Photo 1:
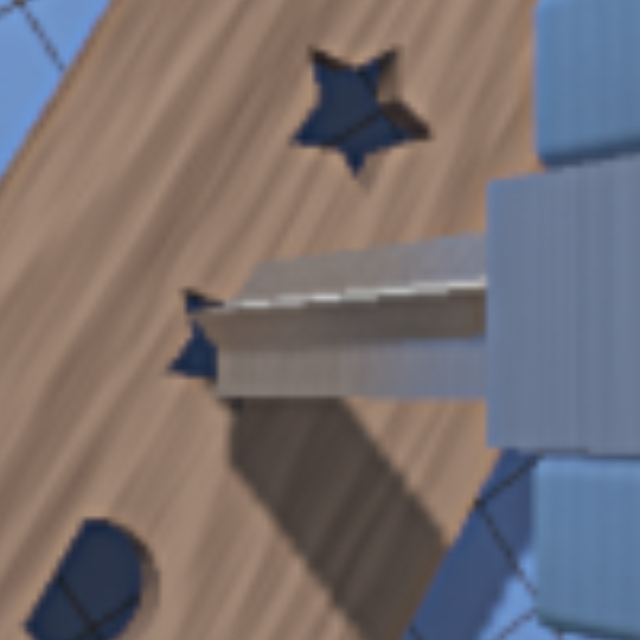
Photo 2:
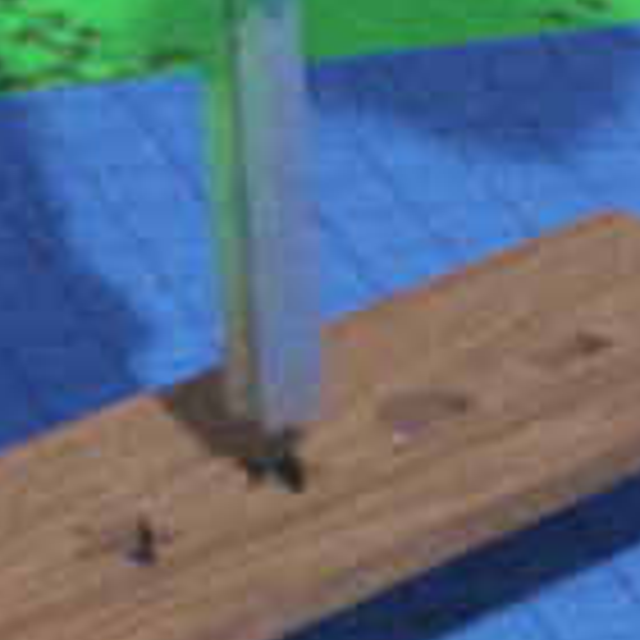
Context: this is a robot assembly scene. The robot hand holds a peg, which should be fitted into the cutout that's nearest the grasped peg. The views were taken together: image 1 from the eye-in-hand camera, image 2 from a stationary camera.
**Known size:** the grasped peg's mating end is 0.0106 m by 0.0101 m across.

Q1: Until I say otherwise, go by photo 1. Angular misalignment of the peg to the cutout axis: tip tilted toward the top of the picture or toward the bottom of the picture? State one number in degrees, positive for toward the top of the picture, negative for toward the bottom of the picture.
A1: 0
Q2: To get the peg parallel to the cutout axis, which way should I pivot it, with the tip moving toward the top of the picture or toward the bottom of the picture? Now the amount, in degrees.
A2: 0°
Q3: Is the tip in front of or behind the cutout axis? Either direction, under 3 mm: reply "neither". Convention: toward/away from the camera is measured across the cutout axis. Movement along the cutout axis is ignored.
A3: neither
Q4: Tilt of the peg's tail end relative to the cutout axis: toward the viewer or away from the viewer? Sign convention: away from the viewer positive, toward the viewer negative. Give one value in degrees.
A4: 1
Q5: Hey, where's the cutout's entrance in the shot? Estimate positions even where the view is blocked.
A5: (229, 344)
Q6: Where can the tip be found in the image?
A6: (256, 337)
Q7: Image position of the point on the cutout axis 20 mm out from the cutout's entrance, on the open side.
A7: (329, 339)
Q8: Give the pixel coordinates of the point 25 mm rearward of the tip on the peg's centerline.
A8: (398, 328)
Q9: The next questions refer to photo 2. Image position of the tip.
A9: (281, 410)
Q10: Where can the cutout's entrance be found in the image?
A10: (280, 473)
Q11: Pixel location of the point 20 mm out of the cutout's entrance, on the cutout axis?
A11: (269, 298)
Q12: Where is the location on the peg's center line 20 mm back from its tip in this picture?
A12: (268, 233)
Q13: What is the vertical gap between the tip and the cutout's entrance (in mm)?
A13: 8
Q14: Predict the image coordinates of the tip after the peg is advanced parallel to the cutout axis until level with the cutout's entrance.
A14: (285, 476)
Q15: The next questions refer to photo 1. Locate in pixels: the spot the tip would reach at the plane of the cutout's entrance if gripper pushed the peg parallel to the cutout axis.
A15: (221, 338)
